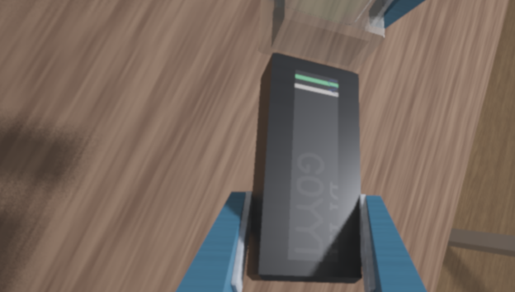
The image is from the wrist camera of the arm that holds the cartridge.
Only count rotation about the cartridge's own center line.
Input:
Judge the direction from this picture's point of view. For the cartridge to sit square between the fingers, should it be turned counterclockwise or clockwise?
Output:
Counterclockwise

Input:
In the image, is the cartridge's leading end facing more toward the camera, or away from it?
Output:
Away

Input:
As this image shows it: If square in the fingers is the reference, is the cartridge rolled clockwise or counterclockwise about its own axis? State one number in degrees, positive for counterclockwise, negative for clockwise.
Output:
-21
